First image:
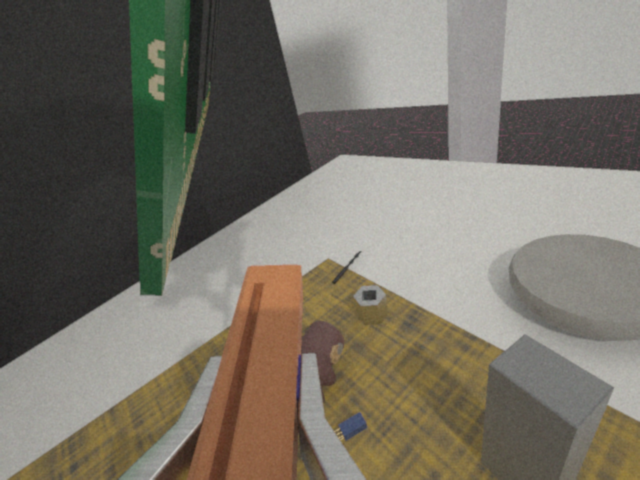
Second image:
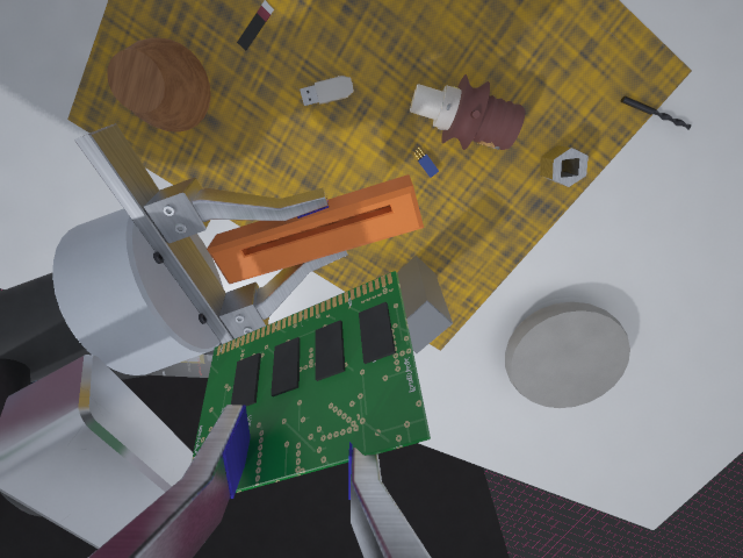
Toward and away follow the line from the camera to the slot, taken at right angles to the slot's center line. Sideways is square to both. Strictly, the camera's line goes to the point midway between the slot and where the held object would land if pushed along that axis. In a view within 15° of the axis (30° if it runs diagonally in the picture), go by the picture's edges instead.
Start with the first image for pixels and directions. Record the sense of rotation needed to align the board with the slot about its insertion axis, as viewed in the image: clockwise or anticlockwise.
clockwise
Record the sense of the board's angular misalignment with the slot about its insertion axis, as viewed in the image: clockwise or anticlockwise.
anticlockwise
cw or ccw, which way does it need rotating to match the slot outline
cw
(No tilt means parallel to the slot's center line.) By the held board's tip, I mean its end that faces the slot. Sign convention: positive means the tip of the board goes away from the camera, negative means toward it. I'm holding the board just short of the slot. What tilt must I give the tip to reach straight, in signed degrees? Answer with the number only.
-7
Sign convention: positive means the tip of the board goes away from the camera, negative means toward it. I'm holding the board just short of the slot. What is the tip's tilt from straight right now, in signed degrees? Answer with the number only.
7
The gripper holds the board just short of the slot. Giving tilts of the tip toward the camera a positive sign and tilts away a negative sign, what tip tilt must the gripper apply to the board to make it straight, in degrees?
+7°
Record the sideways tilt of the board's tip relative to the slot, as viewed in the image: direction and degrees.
Left, 14°
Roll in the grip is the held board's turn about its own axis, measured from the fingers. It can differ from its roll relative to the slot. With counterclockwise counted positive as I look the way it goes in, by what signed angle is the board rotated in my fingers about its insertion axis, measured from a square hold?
29°
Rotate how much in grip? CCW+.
-29°
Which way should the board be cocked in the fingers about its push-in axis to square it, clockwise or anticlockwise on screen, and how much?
clockwise, 29°
